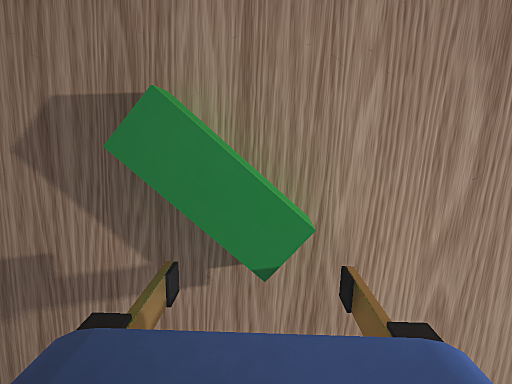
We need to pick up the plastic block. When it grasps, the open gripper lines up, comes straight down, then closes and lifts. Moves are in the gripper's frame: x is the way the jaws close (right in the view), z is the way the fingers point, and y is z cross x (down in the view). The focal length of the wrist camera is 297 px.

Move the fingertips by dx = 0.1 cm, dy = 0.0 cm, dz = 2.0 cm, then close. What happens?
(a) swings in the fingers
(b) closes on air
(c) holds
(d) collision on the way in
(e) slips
e

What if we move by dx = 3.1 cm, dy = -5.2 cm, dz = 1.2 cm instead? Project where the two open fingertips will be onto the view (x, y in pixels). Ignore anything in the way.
(237, 181) and (397, 184)

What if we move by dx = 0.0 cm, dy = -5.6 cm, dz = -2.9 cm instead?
(156, 184) and (368, 189)
